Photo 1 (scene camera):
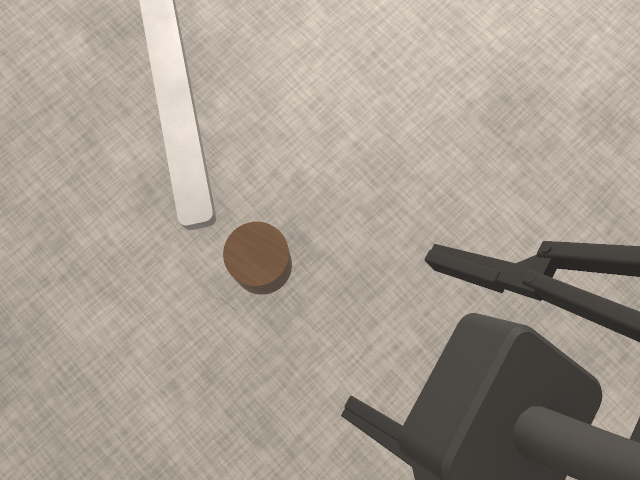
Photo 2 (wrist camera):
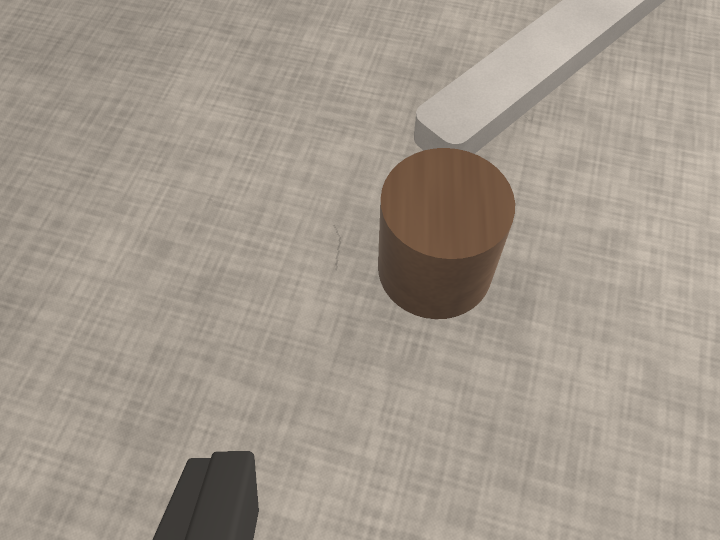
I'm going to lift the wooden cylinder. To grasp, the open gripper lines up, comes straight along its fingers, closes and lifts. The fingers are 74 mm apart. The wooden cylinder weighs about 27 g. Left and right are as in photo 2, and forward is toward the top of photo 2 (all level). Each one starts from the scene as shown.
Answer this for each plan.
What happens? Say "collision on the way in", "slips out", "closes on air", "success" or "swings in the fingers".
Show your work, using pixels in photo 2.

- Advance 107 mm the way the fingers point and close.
Open fingertips: [304, 253] and [545, 250]
Their height above the table: 21 mm
Way in: clear.
The fingers overlap it by 21 mm from their tips.
Width at the pads: 36 mm
Once gripped, the pads press on it about 10° from head-on.
Weight: about 27 g
Center of mass: [440, 236]
The pads can hold that.
Answer: success

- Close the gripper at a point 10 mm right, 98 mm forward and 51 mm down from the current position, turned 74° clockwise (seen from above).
Open fingertips: [422, 84] and [513, 280]
Their height above the table: 39 mm
Way in: clear.
The fingers overlap it by 6 mm from their tips.
Width at the pads: 38 mm
Once gripped, the pads press on it head-on.
Weight: about 27 g
Center of mass: [440, 236]
The pads can hold that.
Answer: success
